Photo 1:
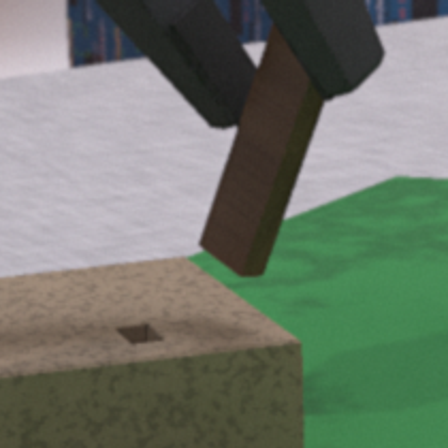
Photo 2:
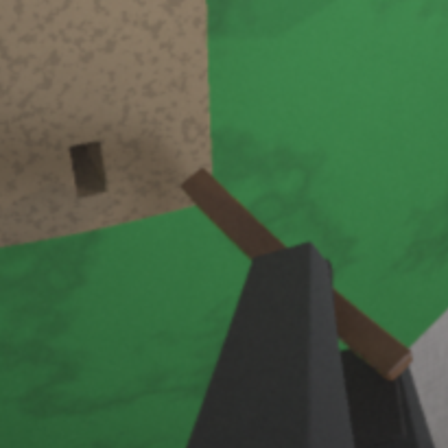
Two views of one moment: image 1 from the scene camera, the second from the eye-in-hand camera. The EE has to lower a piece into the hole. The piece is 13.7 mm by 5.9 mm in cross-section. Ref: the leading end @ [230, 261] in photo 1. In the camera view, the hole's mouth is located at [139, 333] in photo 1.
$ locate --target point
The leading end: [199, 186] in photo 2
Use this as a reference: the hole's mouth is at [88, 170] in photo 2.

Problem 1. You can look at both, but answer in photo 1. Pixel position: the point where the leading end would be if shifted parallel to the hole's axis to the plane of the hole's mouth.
[231, 322]
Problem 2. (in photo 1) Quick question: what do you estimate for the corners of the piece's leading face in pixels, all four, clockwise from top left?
[199, 246], [219, 245], [260, 276], [240, 277]
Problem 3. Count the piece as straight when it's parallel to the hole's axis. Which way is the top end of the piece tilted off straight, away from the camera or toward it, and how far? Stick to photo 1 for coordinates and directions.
Toward the camera, 10 degrees
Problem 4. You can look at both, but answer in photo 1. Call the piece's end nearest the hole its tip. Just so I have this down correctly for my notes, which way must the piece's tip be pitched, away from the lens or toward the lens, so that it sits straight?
Toward
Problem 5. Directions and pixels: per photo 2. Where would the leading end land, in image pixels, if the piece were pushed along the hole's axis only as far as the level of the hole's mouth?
[175, 151]
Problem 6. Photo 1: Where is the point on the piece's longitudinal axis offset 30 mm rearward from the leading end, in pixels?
[280, 115]
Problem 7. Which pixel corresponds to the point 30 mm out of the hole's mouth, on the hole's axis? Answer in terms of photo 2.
[143, 277]
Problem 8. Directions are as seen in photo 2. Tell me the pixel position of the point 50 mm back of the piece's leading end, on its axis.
[400, 366]
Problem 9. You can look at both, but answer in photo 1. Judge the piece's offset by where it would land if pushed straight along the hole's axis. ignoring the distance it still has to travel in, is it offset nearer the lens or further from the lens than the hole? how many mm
further from the lens, 4.9 mm
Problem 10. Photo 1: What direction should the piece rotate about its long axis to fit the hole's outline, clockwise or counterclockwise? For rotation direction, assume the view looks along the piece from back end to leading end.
Clockwise
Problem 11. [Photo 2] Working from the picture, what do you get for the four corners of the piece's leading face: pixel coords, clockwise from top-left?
[180, 183], [201, 167], [216, 189], [197, 204]
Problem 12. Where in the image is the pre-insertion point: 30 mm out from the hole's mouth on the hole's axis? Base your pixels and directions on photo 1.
[132, 177]
